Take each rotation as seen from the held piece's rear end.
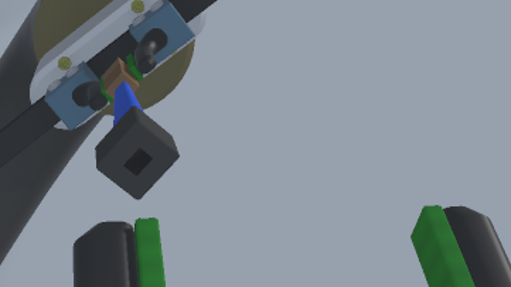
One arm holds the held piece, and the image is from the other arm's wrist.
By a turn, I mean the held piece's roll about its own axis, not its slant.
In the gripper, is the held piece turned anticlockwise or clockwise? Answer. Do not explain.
clockwise
